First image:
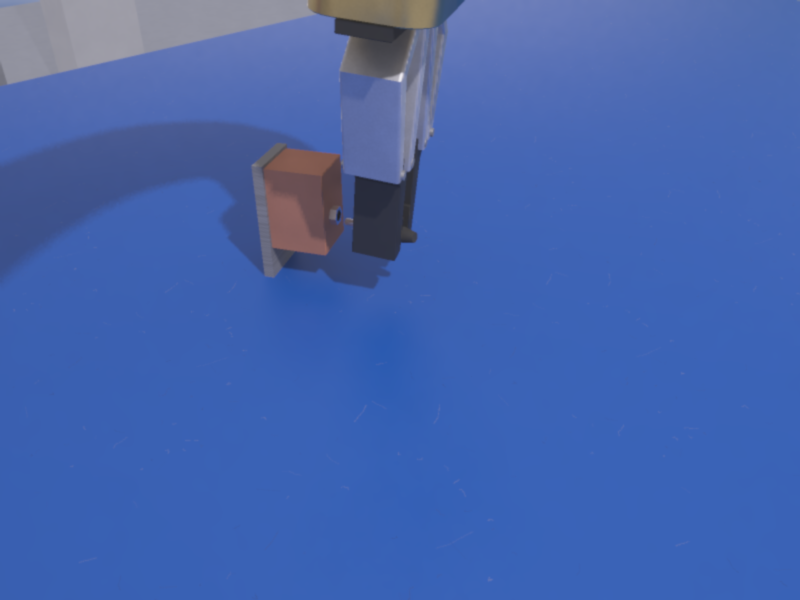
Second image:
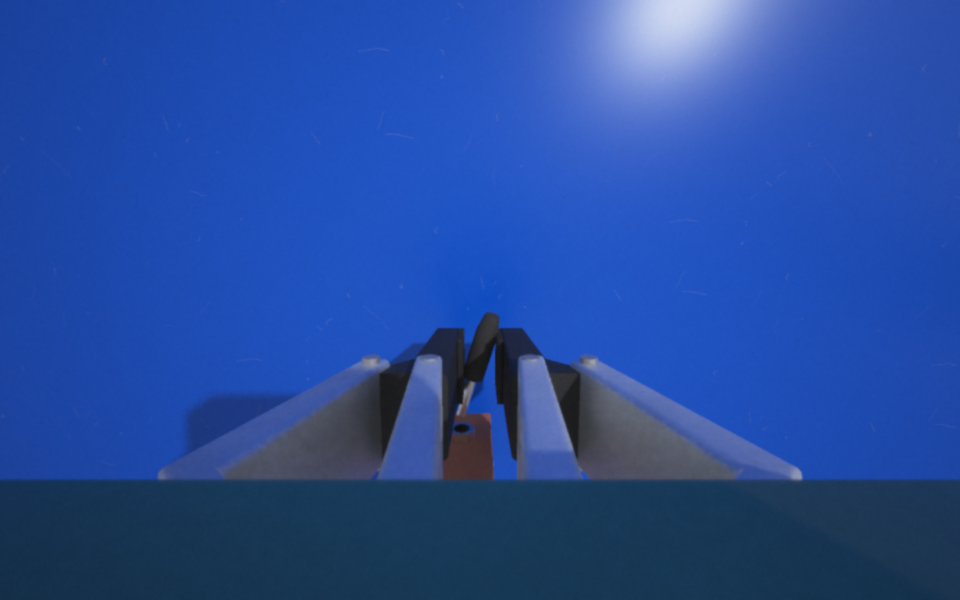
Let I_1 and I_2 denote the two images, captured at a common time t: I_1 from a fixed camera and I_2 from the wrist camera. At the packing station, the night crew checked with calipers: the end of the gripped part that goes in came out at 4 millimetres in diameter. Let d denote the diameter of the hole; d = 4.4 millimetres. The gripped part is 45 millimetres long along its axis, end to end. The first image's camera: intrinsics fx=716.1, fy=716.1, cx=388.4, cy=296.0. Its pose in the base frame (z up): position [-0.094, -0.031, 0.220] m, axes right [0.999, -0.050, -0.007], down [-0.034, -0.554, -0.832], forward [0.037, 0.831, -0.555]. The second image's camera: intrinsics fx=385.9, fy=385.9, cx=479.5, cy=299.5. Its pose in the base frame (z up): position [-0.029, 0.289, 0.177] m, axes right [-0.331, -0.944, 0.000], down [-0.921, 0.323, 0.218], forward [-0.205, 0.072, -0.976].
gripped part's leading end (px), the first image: (346, 221)
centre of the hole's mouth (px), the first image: (338, 215)
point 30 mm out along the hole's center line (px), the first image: (390, 222)
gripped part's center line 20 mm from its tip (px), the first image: (376, 228)
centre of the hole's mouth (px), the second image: (461, 428)
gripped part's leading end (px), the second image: (460, 415)
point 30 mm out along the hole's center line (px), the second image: (460, 357)
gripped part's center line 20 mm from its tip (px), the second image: (474, 372)
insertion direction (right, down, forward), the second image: [0.00, 0.98, 0.22]
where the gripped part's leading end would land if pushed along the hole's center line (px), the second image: (460, 423)
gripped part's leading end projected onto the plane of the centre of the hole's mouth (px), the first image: (339, 220)

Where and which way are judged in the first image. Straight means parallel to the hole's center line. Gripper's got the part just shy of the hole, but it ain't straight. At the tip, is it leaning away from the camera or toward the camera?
Away

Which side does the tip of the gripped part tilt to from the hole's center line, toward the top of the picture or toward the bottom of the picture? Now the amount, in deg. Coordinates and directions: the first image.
5° up

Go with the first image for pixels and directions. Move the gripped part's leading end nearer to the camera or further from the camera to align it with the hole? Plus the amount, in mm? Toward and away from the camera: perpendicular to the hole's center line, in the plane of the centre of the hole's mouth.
2.1 mm nearer
